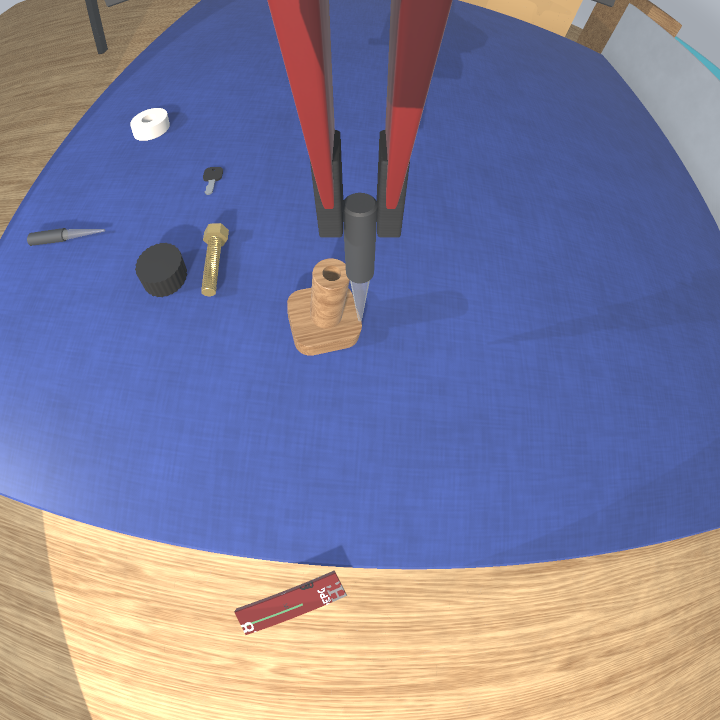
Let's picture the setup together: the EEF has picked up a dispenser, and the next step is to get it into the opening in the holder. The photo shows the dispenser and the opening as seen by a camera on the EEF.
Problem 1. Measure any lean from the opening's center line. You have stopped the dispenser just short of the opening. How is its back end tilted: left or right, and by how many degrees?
Left, 8.0°

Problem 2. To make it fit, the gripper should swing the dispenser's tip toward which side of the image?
Left

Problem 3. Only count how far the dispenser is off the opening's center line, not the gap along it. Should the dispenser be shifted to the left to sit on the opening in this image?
Yes

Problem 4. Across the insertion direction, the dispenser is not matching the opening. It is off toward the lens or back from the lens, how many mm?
Toward the lens, 30.6 mm.
